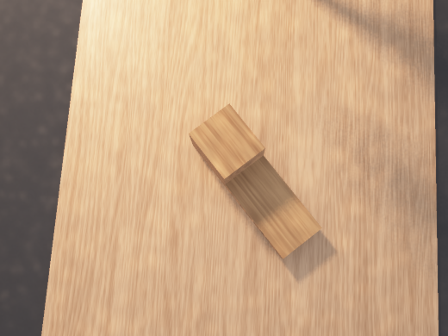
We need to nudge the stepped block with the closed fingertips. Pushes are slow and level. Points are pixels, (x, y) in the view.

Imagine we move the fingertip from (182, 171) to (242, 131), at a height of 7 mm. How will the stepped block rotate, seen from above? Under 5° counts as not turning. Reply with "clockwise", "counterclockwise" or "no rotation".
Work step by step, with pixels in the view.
In the view, it goes mostly right.
The center of mass is at (243, 168).
The push's line passes above the center of mass.
Pushing right, above the center of mass, turns it clockwise.
Answer: clockwise
